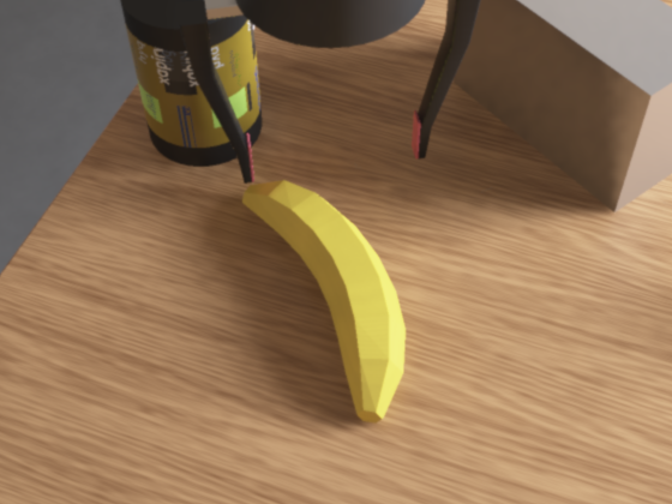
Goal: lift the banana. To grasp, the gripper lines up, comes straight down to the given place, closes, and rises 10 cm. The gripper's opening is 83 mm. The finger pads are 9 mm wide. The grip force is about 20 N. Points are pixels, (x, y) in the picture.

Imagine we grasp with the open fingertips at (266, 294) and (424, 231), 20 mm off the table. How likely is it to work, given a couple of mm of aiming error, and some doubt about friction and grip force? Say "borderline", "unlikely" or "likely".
borderline
